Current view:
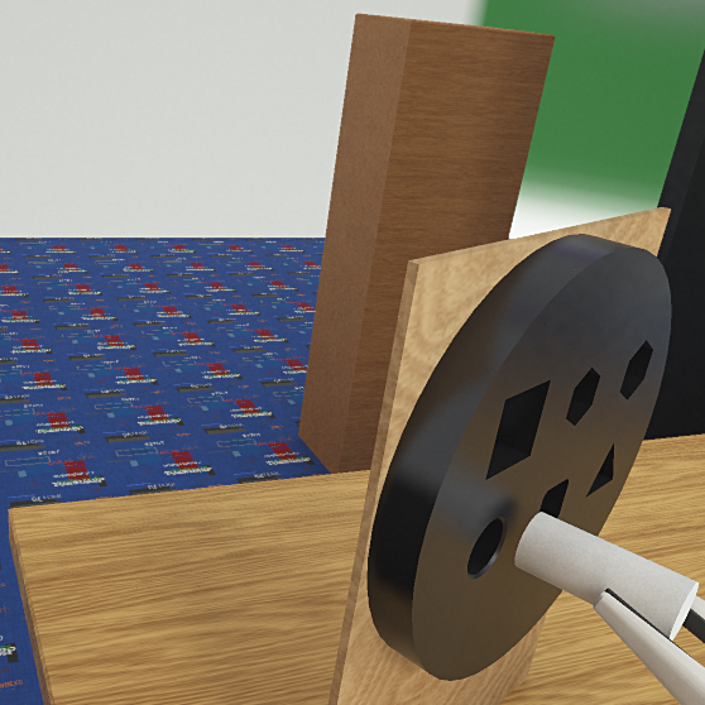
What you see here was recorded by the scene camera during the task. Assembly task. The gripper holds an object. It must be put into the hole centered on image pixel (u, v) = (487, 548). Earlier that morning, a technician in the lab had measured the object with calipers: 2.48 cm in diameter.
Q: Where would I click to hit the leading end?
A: [529, 539]
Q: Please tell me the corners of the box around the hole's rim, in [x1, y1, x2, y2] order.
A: [469, 519, 505, 576]
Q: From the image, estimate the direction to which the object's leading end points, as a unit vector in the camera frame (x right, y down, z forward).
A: [-0.74, -0.35, 0.57]
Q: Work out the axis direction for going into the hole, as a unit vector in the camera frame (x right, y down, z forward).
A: [-0.69, -0.37, 0.61]
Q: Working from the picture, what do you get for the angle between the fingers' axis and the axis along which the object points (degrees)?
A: 16.3°
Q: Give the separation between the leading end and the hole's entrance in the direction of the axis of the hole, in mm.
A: 7 mm
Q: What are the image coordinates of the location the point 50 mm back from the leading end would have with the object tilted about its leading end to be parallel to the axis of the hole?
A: [648, 601]
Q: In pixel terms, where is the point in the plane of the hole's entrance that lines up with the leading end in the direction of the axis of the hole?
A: [514, 531]
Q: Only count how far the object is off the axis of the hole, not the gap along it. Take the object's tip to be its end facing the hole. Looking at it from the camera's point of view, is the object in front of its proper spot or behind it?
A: behind
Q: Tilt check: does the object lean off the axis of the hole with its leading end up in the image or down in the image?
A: down
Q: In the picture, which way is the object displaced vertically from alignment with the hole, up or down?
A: Up
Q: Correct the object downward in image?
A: Yes
